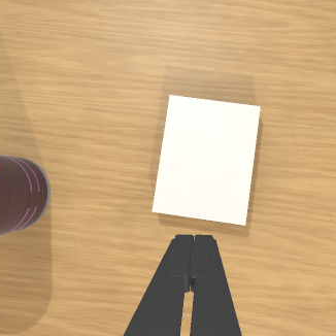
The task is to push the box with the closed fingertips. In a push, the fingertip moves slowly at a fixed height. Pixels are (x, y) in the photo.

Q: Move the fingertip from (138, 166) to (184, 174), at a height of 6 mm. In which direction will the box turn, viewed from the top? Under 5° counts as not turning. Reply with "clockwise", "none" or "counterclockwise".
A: counterclockwise
